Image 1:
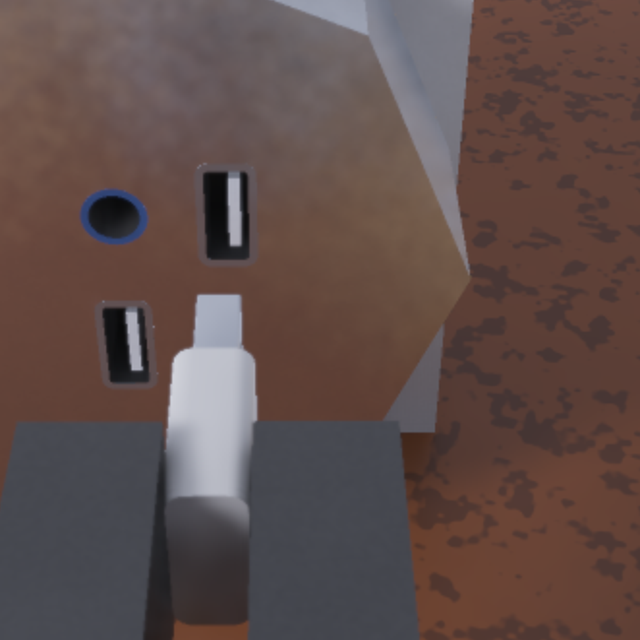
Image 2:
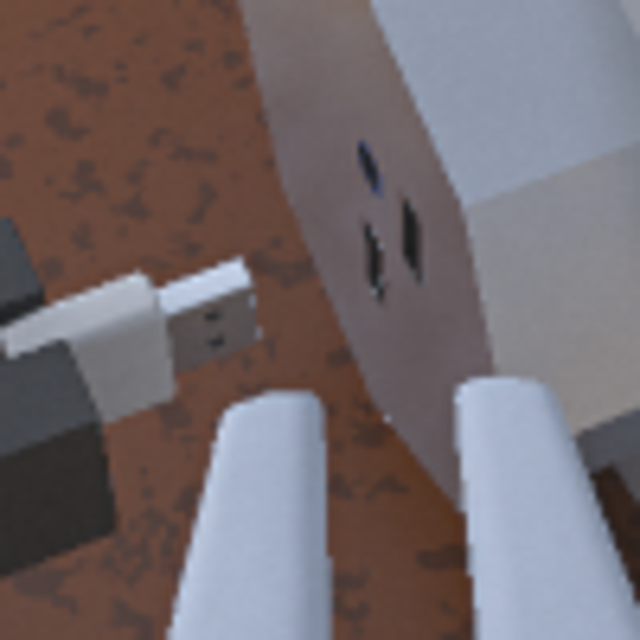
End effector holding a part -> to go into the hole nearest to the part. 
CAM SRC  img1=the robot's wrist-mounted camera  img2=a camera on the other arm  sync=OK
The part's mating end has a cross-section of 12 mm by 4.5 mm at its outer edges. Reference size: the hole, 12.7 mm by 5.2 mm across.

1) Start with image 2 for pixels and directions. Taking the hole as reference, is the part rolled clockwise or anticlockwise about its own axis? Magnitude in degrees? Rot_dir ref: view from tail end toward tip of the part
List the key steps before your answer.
Across its tip, its midline runs from (243, 287) to (257, 313)
Matched to the hole, that would run from (243, 287) to (257, 313)
So it's rolled about 0°
Answer: 0°
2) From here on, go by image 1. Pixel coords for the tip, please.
(220, 337)
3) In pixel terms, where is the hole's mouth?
(226, 216)
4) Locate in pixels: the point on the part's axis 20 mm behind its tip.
(214, 473)
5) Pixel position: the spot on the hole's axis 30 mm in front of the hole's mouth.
(218, 387)
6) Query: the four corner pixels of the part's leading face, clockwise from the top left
(197, 293), (240, 293), (243, 380), (201, 380)
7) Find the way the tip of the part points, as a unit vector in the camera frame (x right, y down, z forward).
[0.01, -0.64, 0.77]
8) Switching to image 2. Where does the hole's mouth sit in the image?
(411, 239)
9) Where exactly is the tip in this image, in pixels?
(250, 300)
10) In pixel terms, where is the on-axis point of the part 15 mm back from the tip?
(137, 342)
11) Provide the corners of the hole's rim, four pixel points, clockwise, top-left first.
(401, 193), (419, 222), (421, 285), (404, 256)
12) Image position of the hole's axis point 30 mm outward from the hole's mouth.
(193, 322)
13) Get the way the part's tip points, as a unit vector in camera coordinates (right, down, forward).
[0.90, -0.29, 0.31]
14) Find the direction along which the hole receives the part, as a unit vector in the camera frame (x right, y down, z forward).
[0.90, -0.29, 0.31]
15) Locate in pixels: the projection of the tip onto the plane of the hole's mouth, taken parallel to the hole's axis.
(411, 239)
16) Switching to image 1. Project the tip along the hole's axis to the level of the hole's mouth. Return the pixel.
(226, 215)
